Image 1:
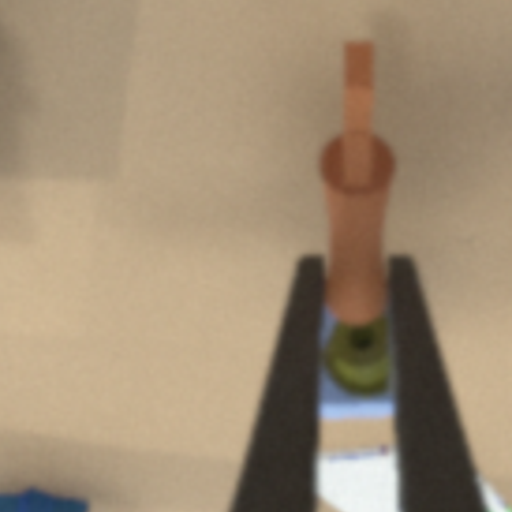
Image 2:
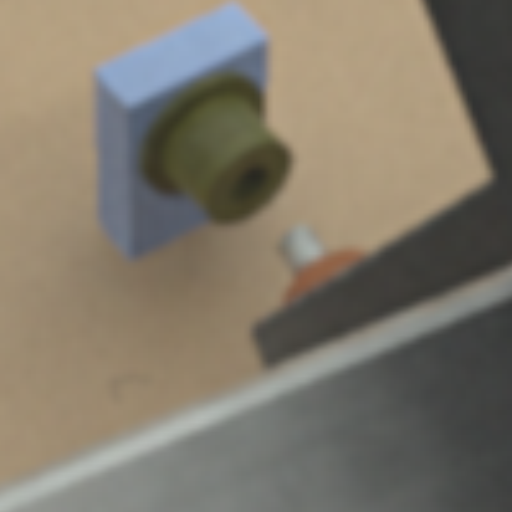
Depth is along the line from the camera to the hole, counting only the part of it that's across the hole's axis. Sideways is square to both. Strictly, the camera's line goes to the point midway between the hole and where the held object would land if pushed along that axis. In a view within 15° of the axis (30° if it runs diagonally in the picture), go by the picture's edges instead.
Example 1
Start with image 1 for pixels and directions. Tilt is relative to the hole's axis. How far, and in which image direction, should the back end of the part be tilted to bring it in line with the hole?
7° to the left
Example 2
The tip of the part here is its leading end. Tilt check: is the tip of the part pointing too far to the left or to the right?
left
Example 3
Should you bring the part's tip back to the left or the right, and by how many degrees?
The right, 7°
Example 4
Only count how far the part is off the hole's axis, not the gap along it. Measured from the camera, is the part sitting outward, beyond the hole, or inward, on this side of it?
Outward
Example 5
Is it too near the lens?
No
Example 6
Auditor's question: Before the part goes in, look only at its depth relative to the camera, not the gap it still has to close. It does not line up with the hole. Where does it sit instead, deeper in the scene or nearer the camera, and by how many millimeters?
Deeper in the scene, 1.1 mm
